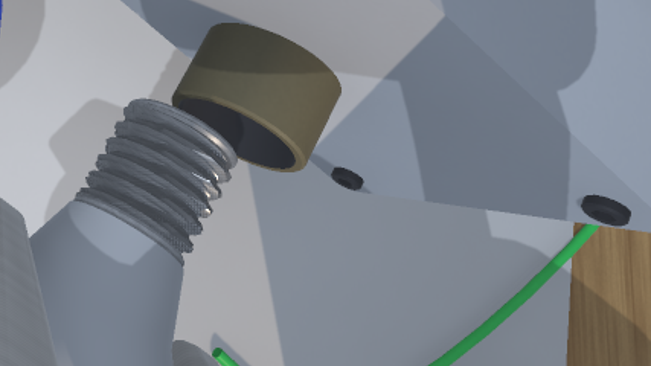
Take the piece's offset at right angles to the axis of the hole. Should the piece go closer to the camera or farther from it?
Farther
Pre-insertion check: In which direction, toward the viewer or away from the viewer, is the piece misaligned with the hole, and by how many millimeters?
Toward the viewer, 5.3 mm
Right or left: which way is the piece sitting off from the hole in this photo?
left
